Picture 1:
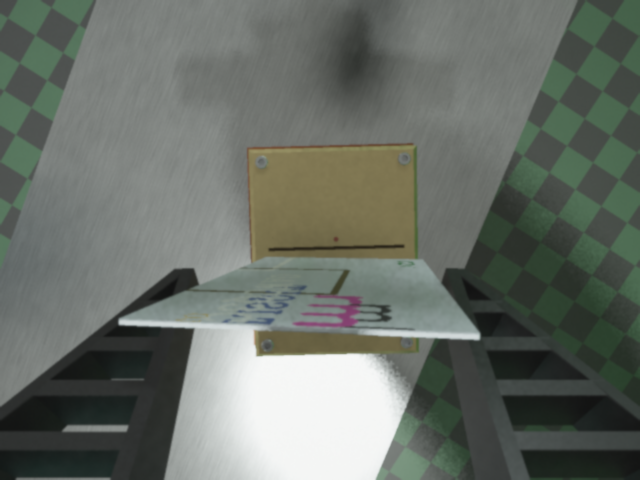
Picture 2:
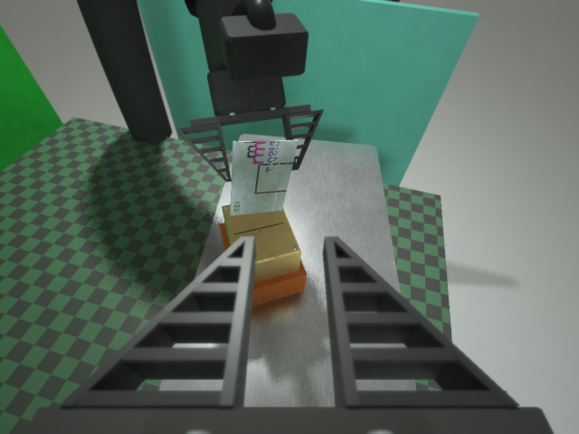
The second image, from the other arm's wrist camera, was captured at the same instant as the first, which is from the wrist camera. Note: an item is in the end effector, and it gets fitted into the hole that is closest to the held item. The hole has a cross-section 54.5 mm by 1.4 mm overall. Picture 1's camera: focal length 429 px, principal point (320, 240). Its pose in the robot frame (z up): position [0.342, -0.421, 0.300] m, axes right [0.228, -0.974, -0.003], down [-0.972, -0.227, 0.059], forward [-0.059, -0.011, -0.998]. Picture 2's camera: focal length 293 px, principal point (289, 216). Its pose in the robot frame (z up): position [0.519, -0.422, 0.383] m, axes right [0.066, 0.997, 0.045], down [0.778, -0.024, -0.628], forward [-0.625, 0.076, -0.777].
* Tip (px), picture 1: (342, 259)
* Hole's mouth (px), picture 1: (336, 247)
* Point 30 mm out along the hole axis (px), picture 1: (339, 255)
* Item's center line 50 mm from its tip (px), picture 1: (322, 285)
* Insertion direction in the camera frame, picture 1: [0.00, -0.06, 1.00]
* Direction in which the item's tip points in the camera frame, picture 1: [0.14, -0.07, 0.99]
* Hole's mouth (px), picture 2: (259, 228)
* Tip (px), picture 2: (256, 212)
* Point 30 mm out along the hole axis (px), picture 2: (258, 210)
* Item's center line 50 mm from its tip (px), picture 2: (262, 175)
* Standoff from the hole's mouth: 24.4 mm
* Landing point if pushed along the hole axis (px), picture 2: (257, 227)
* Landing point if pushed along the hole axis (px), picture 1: (339, 253)
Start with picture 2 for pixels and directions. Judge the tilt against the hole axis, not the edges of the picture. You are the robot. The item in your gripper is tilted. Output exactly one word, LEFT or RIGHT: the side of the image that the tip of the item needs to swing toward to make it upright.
RIGHT
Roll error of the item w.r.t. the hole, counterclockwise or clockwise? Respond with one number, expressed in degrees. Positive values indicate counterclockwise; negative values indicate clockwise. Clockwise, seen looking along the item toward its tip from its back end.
-1.5
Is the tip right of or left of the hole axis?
Left
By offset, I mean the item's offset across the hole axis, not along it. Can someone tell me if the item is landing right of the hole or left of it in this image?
It's landing left of it.
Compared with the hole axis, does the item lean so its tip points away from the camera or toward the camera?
Toward
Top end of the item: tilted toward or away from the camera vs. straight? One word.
away
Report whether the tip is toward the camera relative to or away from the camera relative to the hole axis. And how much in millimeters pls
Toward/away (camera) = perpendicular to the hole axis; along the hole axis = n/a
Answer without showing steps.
Away, 1.8 mm
